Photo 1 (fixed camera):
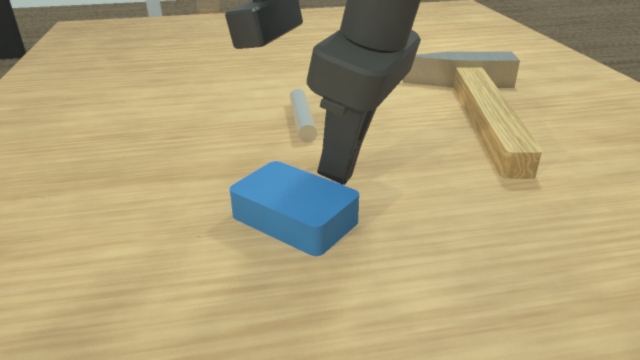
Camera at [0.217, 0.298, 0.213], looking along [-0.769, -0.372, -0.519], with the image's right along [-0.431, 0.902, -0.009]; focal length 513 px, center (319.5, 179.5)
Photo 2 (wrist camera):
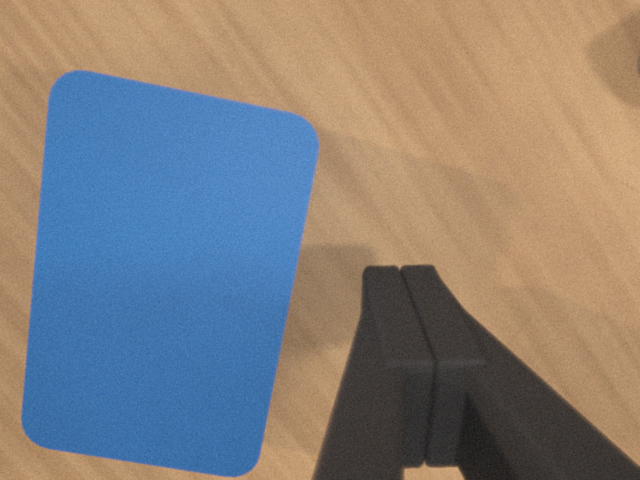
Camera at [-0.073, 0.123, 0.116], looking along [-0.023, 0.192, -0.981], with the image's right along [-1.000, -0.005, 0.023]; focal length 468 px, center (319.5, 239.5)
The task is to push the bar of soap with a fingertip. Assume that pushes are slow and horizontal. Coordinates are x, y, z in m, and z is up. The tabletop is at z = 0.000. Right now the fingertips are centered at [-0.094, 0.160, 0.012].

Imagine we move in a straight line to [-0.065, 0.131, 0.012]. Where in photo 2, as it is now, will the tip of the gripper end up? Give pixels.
[269, 184]

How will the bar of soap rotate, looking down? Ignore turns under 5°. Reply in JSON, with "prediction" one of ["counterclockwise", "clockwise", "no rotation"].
{"prediction": "counterclockwise"}
